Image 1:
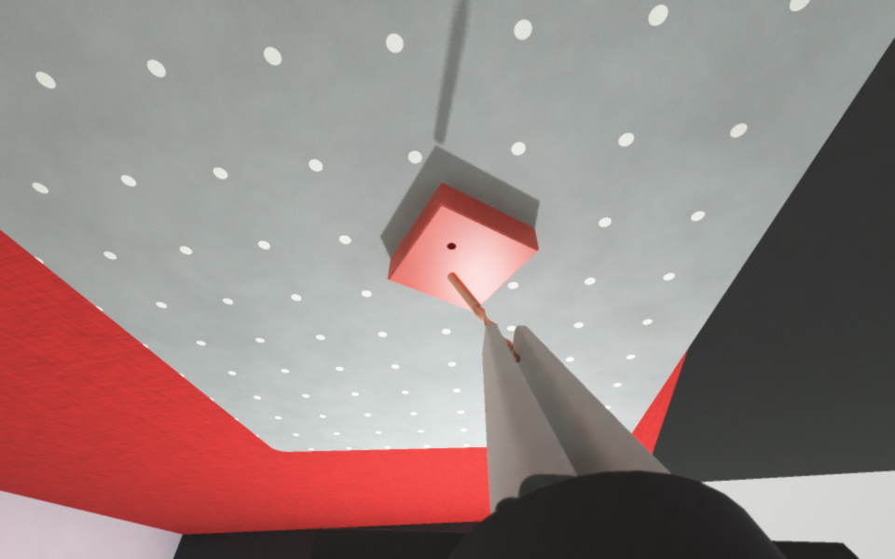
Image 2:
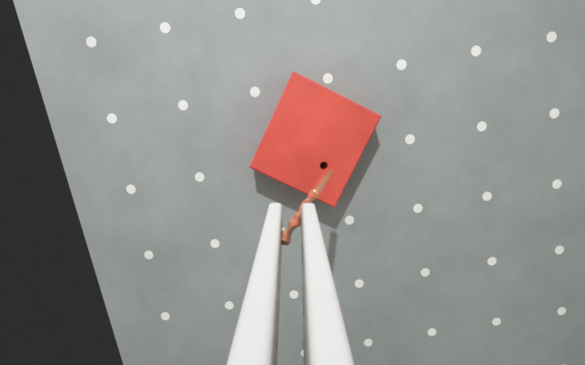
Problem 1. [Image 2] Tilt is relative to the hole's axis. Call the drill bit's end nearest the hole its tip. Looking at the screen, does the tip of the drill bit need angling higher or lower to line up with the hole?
Lower

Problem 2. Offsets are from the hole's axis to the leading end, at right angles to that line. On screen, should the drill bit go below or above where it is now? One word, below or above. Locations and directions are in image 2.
above

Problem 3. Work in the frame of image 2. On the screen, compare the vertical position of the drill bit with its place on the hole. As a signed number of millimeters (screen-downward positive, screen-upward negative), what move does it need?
-1.5 mm

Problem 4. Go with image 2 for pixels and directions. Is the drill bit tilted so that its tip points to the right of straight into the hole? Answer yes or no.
yes

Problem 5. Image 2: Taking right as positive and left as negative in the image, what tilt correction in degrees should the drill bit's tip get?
-21°

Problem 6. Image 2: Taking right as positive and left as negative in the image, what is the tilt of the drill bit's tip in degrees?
21°
